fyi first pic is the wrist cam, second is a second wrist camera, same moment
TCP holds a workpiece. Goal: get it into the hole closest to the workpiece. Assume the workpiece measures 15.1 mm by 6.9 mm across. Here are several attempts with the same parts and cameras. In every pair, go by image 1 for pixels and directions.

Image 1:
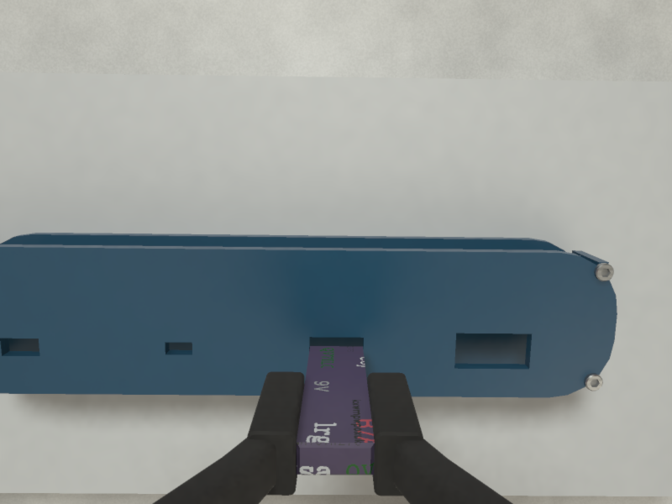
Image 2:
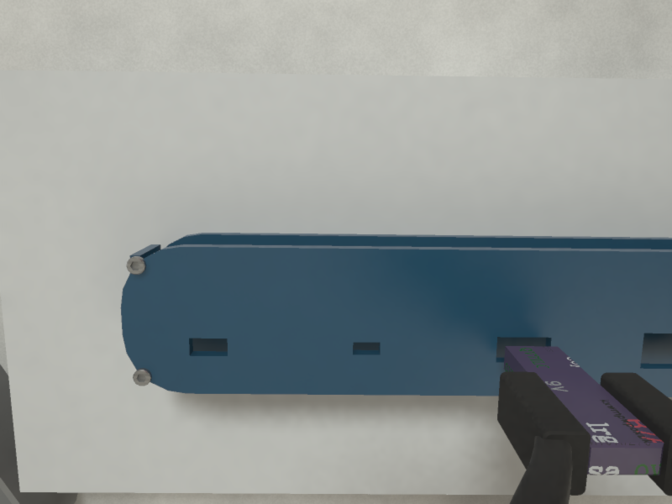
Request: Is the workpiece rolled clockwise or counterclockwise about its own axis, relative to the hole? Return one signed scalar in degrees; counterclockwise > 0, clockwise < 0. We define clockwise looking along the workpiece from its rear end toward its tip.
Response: 0
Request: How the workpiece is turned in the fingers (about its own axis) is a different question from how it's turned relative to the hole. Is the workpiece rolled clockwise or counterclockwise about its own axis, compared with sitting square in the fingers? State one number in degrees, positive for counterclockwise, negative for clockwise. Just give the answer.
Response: 0
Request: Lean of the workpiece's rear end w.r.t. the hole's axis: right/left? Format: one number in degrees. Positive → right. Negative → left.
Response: 0
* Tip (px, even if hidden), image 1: [336, 356]
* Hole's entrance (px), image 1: [336, 349]
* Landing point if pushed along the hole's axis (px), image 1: [336, 349]
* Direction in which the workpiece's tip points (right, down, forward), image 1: [-0.01, -0.18, 0.98]

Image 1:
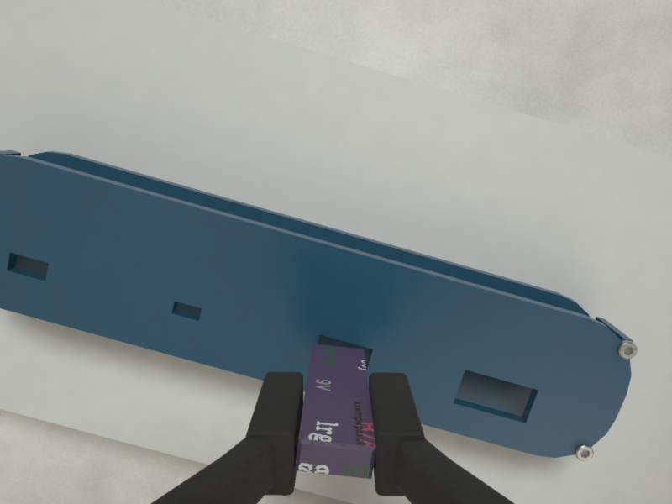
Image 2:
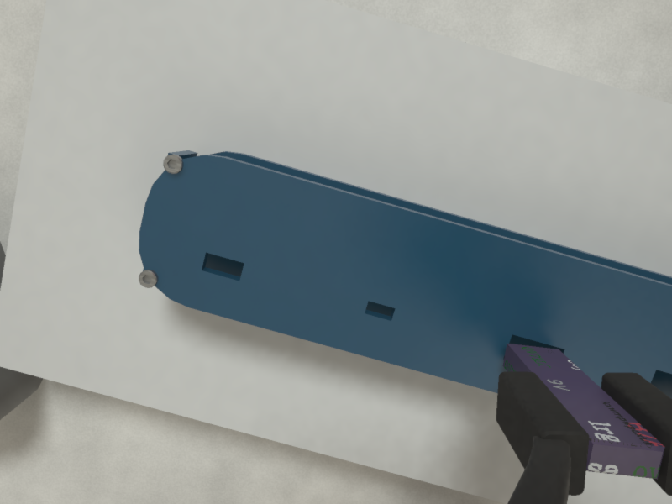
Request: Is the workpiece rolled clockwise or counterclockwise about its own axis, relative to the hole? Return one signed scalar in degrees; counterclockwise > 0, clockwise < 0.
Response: 9
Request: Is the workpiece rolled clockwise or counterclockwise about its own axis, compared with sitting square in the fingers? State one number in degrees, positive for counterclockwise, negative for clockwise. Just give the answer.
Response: -6
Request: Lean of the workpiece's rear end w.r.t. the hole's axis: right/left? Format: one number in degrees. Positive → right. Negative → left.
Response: 2
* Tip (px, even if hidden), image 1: [336, 356]
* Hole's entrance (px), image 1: [342, 354]
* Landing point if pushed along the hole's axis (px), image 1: [336, 354]
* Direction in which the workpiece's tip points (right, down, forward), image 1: [-0.01, -0.18, 0.98]

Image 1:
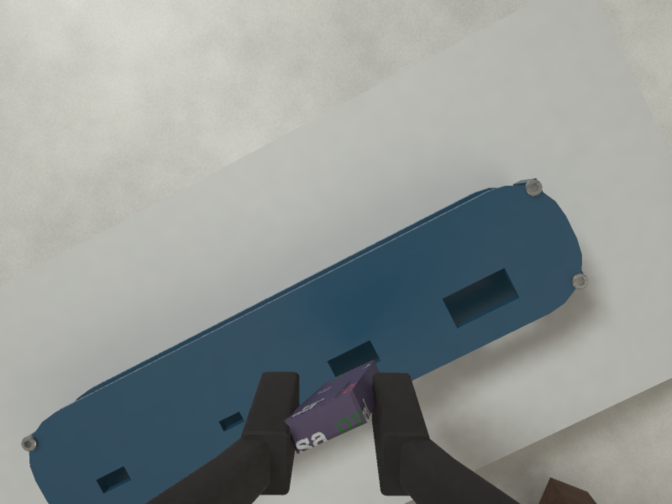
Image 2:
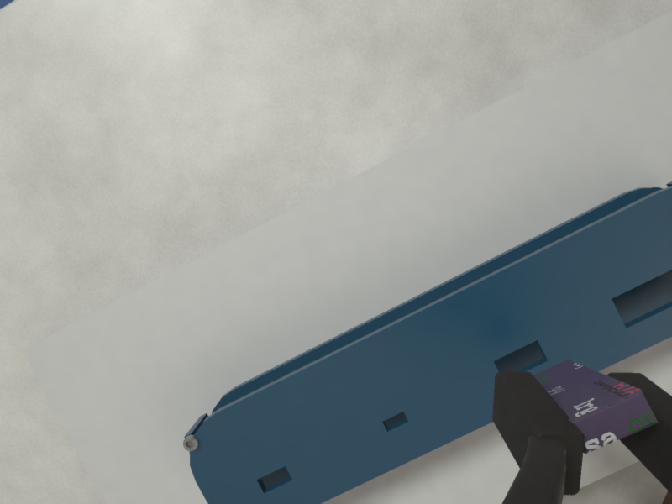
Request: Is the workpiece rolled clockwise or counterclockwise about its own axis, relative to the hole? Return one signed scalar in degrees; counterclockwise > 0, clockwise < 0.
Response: -1
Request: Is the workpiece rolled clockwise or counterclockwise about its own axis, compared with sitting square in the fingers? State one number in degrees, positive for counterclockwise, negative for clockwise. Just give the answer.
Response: 26
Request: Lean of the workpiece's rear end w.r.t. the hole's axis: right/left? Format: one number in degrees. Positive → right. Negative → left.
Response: -6
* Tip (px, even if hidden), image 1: [355, 381]
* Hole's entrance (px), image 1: [353, 361]
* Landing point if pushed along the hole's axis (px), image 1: [357, 356]
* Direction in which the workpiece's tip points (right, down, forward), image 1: [0.13, 0.09, 0.99]

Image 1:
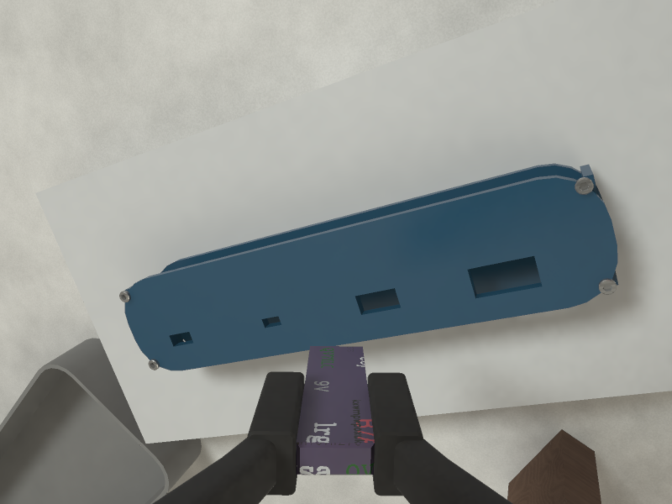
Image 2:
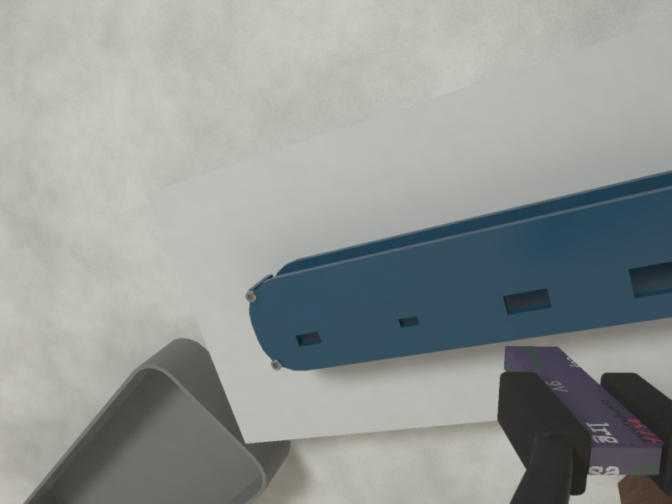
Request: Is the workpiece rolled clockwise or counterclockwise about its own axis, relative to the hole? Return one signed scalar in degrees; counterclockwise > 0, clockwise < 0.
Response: -18
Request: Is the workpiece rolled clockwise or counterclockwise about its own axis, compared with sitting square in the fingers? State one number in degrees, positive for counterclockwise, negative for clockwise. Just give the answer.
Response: 0
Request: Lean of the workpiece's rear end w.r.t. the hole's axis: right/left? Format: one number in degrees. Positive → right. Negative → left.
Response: 19
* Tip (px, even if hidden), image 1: [336, 356]
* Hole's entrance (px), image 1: [377, 301]
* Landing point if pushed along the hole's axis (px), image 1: [381, 291]
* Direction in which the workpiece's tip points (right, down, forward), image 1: [-0.01, -0.18, 0.98]

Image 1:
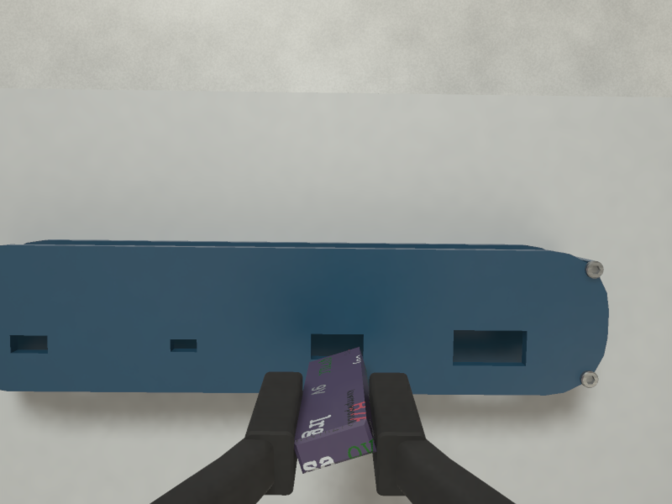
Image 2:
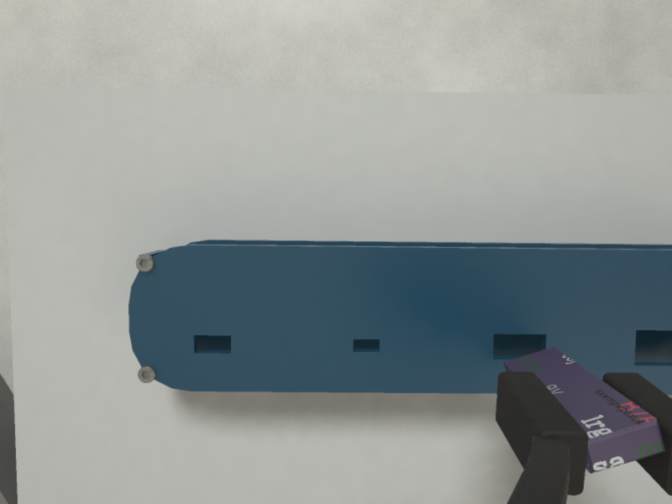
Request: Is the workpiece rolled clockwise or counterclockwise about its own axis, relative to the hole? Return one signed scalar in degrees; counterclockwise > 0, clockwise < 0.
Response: 18
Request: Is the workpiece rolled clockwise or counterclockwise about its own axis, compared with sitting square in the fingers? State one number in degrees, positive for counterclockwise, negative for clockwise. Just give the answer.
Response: 18
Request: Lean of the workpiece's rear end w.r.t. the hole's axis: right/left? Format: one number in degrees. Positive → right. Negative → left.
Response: -1
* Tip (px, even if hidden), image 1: [337, 365]
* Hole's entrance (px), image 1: [337, 346]
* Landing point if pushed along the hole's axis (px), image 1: [337, 356]
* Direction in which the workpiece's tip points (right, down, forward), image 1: [0.00, -0.08, 1.00]
